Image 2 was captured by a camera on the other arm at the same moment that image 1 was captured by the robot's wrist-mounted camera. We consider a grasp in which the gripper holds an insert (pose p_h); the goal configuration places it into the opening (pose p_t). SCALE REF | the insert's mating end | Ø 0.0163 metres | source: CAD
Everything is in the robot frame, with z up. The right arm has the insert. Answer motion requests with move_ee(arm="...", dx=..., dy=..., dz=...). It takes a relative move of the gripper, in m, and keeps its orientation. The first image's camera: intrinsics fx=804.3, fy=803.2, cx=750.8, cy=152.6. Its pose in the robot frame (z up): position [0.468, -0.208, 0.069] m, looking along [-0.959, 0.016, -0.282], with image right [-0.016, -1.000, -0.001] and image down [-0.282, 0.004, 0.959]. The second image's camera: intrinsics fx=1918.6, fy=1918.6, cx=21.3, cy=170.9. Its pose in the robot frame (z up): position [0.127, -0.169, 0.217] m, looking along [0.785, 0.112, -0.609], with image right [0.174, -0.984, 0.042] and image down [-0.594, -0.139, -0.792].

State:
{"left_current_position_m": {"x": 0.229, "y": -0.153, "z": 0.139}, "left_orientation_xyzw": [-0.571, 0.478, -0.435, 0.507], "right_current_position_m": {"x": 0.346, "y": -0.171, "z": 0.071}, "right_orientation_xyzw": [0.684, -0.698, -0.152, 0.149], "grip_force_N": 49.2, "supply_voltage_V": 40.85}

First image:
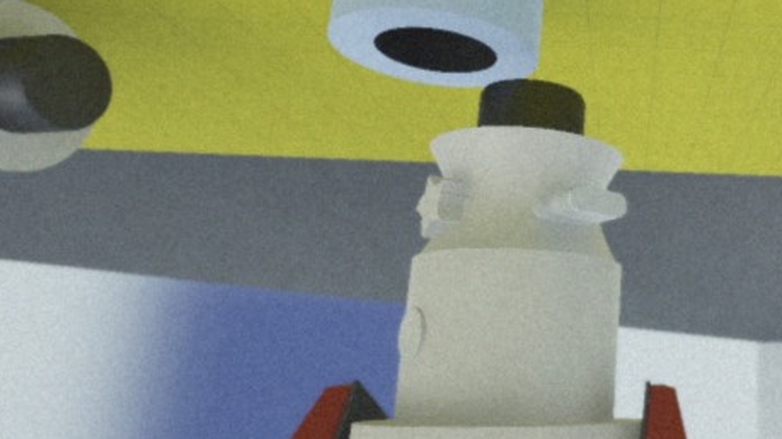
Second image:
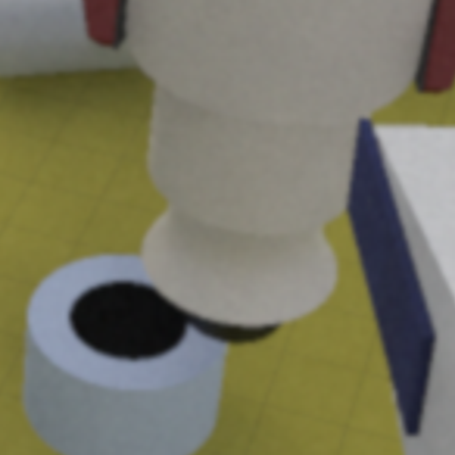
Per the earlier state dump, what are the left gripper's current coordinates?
{"x": 0.229, "y": -0.153, "z": 0.139}
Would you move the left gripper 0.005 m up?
move_ee(arm="left", dx=0.000, dy=0.000, dz=0.005)
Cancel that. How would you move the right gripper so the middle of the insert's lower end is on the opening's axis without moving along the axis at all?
move_ee(arm="right", dx=0.002, dy=0.016, dz=0.000)
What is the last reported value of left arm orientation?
[-0.571, 0.478, -0.435, 0.507]
